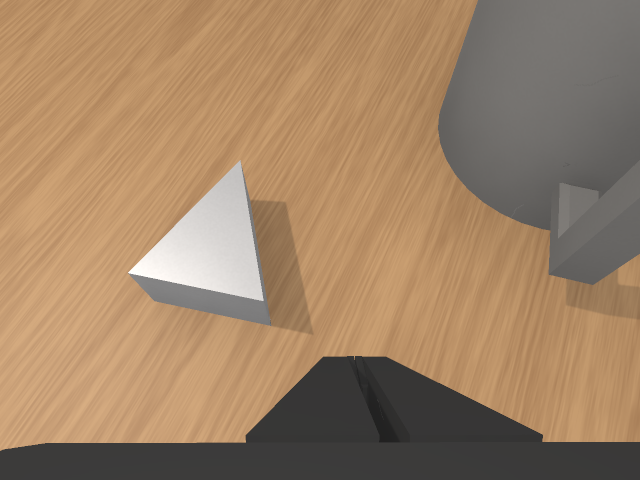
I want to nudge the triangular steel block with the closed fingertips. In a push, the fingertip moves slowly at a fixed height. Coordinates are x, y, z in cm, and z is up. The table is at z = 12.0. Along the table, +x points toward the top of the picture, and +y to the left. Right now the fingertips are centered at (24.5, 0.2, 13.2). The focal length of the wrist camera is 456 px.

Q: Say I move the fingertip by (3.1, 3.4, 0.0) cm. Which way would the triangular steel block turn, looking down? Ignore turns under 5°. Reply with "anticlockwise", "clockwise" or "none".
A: clockwise

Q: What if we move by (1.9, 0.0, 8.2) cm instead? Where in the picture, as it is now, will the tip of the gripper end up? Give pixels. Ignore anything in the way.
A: (397, 110)
